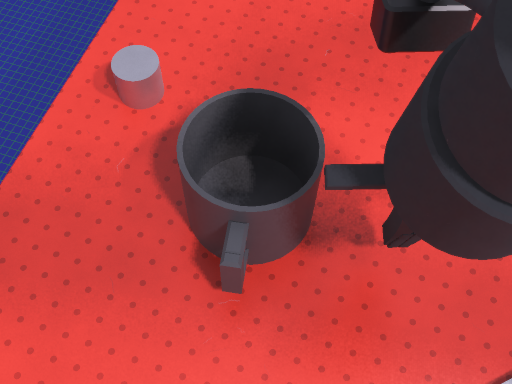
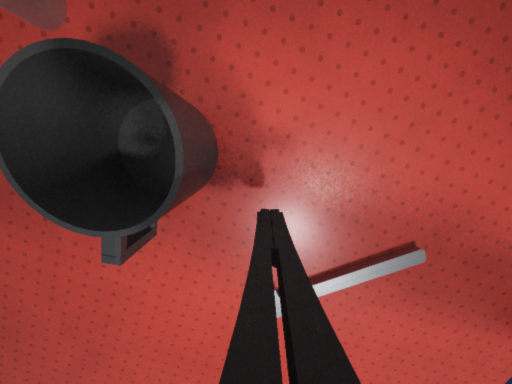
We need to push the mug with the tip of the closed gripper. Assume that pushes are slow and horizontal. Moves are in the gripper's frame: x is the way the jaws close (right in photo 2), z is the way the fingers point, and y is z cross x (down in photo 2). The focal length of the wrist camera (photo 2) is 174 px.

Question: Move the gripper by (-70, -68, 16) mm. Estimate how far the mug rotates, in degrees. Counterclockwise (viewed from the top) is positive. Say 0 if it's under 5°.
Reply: 40
